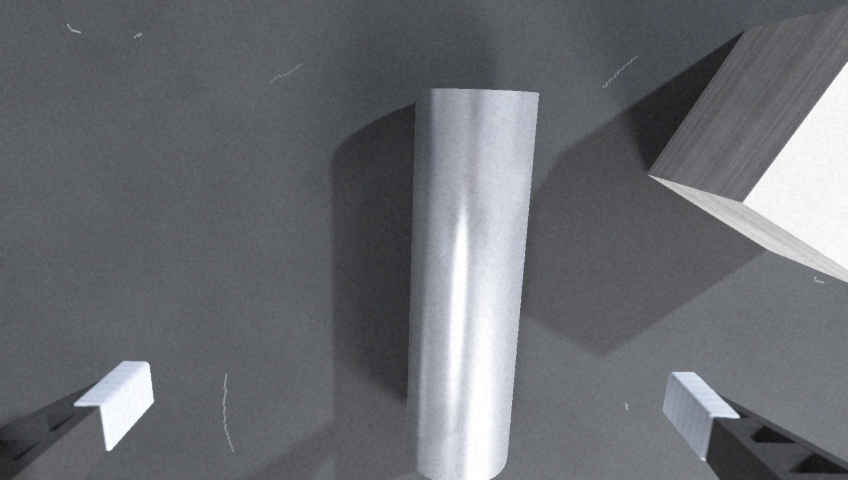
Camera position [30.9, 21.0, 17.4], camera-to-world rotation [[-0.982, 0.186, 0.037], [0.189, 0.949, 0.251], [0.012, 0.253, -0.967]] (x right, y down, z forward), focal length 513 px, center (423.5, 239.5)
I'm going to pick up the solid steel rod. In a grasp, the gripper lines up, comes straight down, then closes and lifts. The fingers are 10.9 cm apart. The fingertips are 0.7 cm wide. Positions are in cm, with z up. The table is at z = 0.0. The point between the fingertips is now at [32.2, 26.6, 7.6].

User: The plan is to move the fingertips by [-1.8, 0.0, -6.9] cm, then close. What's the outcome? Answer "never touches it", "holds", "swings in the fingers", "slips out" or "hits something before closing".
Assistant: holds
